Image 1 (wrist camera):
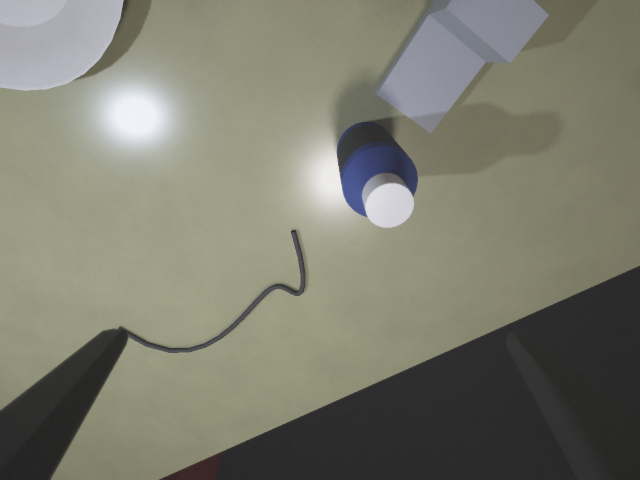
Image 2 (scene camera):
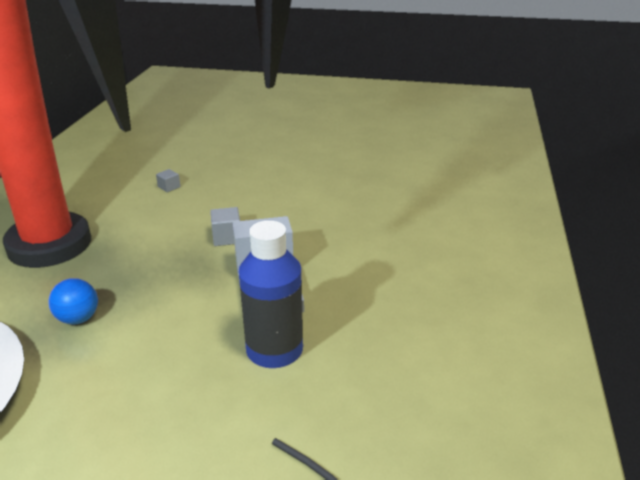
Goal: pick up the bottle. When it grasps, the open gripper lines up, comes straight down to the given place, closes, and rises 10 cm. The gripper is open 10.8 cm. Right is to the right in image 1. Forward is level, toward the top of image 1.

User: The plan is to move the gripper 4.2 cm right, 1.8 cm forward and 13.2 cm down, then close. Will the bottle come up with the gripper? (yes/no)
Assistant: no

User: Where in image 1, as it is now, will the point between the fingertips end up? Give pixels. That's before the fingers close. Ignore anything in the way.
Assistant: [389, 151]

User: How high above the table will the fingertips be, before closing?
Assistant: 10.2 cm
